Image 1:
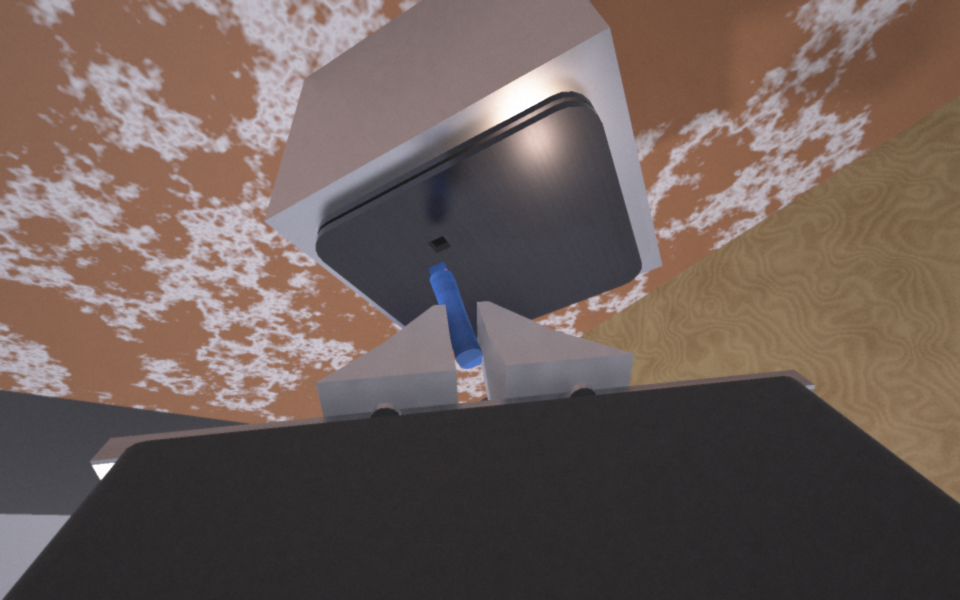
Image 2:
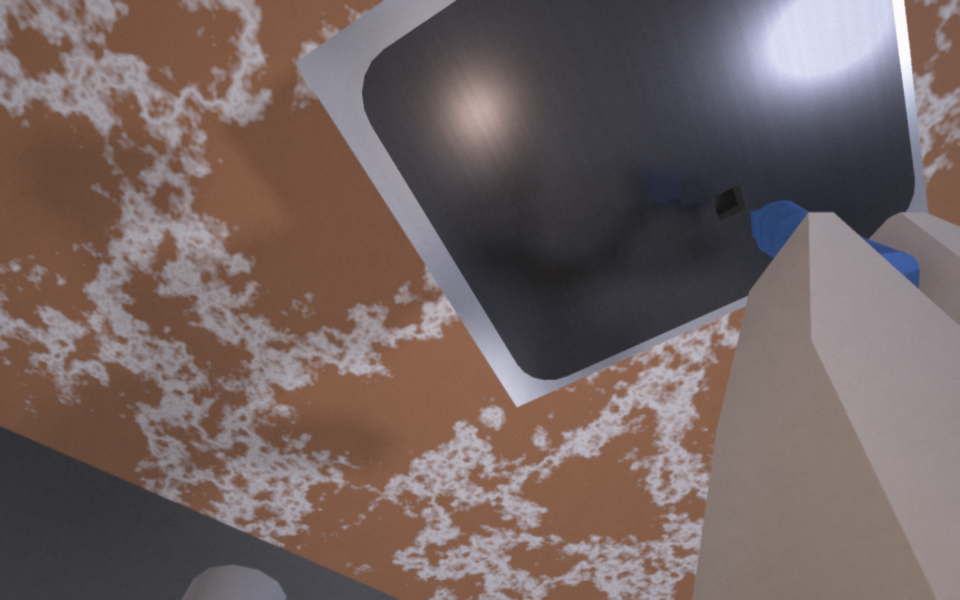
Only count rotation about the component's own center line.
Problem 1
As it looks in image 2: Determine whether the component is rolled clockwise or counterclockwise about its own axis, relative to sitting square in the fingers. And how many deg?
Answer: 19° counterclockwise
